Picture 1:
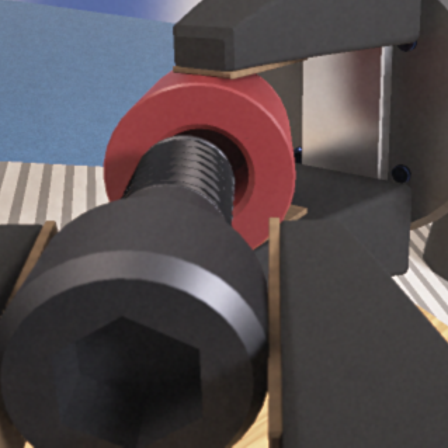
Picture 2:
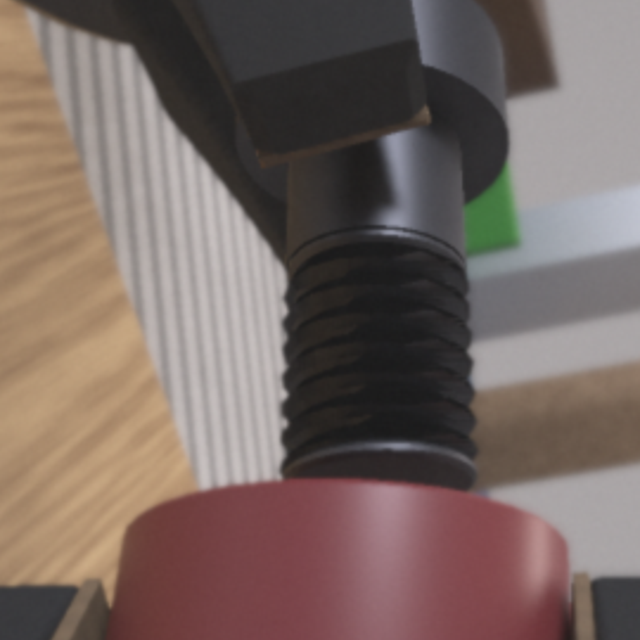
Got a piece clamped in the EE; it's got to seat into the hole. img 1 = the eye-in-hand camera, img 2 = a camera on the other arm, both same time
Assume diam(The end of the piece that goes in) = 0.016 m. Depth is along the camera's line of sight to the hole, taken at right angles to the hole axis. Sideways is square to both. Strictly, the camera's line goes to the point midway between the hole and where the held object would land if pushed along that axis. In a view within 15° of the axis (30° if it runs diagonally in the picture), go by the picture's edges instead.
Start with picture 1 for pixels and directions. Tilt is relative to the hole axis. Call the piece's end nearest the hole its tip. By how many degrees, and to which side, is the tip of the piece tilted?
2.6° to the left

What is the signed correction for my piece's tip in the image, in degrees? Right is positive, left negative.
2.6°

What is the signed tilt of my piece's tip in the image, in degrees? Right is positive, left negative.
-2.6°

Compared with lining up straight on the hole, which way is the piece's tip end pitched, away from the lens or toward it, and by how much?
Toward the lens, 3.0°

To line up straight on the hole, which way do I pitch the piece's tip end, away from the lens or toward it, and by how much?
Away from the lens, 3.0°

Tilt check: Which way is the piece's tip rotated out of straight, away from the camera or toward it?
The tip is rotated 3.0° toward the camera.

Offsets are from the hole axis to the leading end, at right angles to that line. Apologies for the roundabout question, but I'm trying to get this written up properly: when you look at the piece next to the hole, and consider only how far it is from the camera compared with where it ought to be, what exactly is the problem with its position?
It's too close to the camera

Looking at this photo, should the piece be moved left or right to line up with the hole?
It should be moved right.

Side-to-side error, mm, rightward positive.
-2.1 mm

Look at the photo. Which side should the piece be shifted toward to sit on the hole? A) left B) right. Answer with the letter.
B
